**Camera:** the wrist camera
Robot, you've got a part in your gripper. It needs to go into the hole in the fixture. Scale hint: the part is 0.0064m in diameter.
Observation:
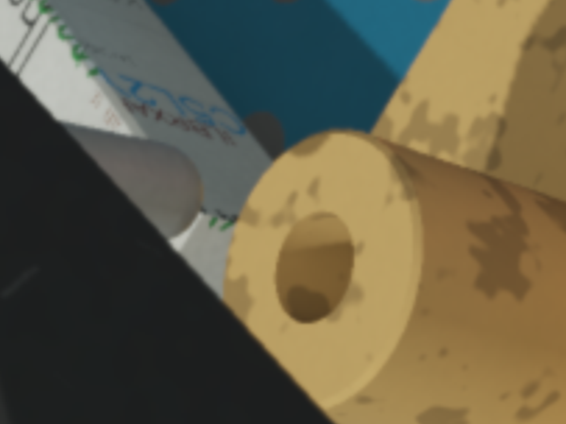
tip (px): [190, 199]
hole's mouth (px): [313, 266]
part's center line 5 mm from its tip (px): [129, 187]
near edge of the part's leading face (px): [204, 203]
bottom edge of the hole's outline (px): [298, 322]
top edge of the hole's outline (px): [329, 211]
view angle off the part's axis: 50°
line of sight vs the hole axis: 50°
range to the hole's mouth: 16.2 cm
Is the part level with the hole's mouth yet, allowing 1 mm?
no
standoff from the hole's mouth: 7 mm
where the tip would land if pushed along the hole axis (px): [272, 225]
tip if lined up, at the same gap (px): [230, 241]
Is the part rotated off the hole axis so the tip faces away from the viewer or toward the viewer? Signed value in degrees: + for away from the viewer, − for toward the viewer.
3
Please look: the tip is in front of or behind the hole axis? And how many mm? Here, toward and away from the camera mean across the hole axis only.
5 mm behind
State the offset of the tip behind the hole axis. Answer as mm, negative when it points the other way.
5
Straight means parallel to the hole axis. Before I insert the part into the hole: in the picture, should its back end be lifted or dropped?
Lifted
